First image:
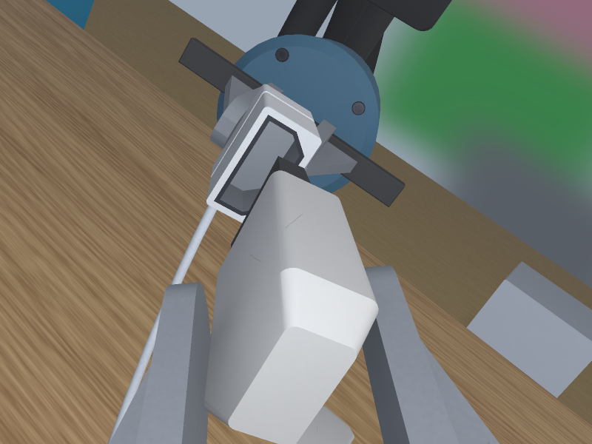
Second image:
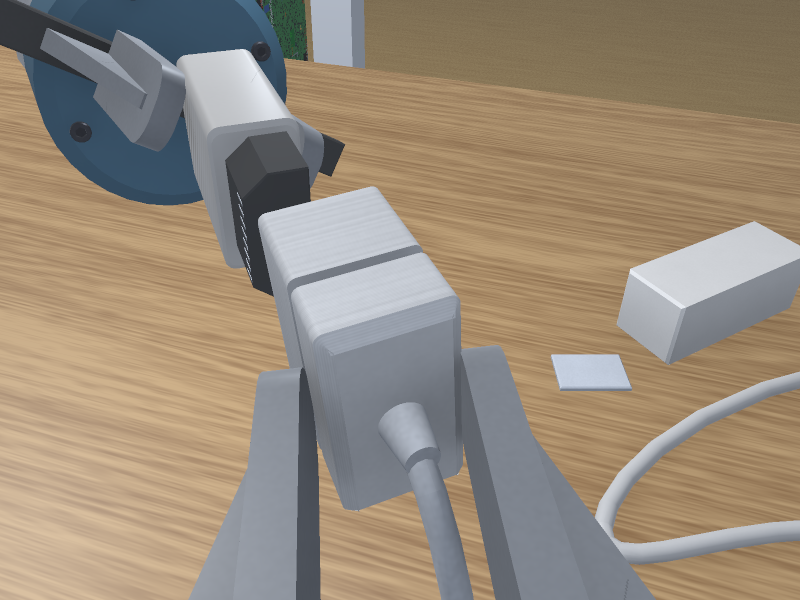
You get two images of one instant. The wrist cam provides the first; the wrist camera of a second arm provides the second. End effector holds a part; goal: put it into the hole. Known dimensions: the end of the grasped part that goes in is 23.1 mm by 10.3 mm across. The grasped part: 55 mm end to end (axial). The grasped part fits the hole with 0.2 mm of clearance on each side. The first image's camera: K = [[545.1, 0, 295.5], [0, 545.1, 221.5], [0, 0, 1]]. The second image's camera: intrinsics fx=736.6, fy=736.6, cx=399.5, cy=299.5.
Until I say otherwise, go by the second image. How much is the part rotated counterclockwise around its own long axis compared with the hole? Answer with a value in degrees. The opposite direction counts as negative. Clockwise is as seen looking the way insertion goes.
+5
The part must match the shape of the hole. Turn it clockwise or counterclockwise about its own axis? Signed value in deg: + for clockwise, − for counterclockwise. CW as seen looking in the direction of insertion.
+5
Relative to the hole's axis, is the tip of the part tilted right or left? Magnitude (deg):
0°
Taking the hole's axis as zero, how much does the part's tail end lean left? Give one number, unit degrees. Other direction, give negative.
0
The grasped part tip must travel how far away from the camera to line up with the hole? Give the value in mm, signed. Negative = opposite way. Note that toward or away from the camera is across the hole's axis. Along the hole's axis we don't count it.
-0.2
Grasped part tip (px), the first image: (275, 210)
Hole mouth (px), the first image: (262, 172)
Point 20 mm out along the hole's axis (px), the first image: (264, 206)
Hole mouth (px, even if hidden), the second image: (332, 289)
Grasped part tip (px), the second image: (281, 239)
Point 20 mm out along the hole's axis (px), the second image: (295, 219)
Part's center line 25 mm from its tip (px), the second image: (247, 169)
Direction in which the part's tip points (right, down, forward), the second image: [0.36, 0.57, -0.74]
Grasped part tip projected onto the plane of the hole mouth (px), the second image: (310, 301)
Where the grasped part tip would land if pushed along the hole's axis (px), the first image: (272, 181)
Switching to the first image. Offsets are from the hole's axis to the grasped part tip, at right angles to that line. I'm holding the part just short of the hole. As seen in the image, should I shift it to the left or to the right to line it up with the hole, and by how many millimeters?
To the left, 2.2 mm
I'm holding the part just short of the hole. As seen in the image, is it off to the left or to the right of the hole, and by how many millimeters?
To the right, 2.2 mm
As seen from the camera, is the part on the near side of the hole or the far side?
far
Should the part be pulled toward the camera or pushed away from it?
pulled
